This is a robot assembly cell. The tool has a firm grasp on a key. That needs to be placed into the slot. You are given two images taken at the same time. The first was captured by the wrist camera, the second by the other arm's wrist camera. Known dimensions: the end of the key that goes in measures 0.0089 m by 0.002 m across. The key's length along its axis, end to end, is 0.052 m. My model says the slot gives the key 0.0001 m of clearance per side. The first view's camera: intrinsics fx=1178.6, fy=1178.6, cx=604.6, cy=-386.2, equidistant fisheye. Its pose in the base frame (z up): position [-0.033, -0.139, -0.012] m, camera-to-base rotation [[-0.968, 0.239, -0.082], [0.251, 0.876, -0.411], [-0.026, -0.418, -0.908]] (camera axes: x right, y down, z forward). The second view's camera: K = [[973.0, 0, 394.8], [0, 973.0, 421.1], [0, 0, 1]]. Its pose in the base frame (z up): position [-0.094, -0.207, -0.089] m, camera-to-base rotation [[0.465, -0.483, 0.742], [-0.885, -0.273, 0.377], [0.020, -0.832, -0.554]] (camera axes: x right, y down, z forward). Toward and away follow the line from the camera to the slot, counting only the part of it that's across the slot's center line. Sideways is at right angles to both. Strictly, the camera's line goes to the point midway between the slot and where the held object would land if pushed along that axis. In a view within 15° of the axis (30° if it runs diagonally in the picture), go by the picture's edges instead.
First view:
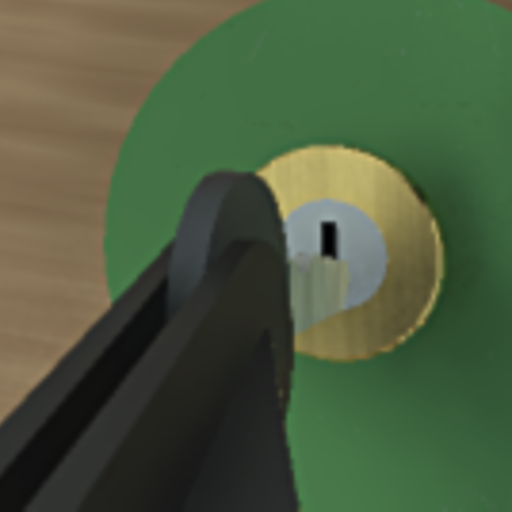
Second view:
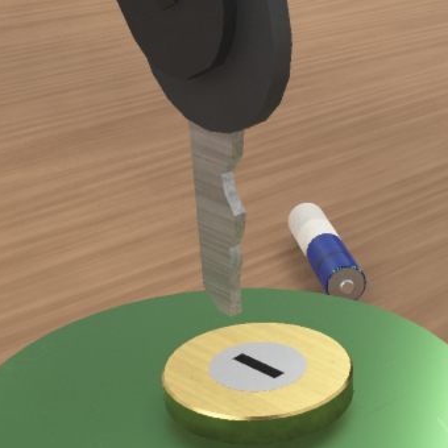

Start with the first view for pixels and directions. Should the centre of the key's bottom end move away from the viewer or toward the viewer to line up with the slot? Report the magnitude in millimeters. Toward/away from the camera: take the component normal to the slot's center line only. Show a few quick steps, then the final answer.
The first view: leading end at (340, 270), slot at (330, 255)
The second view: leading end at (230, 311), slot at (258, 365)
Let g be the gap along the axis, d the offset away from the first view's camera, and s the offset downward in the first view
s ≈ 2.3 mm
In the first view it looks -0.4 mm out along the axis: 0.27 g + 0.96 d - 0.03 s = -0.4
In the second view it looks 8.0 mm out along the axis: 0.86 g + 0.46 d + 0.2 s = 8.0
Solving: g = 10.5 mm, d = -3.3 mm
=> away, 3.3 mm
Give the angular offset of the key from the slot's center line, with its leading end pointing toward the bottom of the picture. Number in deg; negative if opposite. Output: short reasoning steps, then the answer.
Leading end at (340, 270)
20 mm back along its center line: (294, 288)
If it were straight, that would be at (293, 291)
The difference has a component of 2.8 px toward the top of the picture
At about 9.58 px/mm, that's 2.8 / 9.58 = 0.3 mm
Its tail end leans asin(0.3 / 20) = 1° that way, so its leading end points toward the bottom of the picture
=> 1
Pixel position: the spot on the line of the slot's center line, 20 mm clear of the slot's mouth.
(285, 271)
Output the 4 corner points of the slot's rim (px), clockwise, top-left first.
(320, 220), (336, 220), (340, 289), (323, 288)
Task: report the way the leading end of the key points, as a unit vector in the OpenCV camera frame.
[0.02, 0.44, 0.90]
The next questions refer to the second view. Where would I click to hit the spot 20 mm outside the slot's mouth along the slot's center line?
(250, 242)
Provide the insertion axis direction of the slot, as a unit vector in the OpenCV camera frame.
[-0.02, 0.83, 0.55]
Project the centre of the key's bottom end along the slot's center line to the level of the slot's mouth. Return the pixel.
(235, 374)
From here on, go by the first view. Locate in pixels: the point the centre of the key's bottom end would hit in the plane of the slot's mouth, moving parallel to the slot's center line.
(360, 261)
